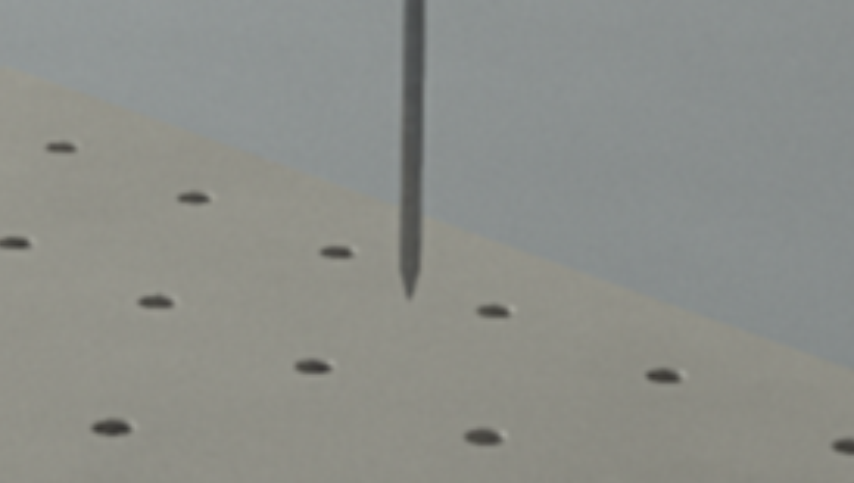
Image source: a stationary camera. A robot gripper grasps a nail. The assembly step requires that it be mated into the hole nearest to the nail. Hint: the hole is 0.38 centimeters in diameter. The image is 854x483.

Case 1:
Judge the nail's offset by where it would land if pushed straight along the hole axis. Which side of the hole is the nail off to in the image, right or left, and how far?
Left, 7.3 mm

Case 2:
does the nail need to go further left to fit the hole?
no
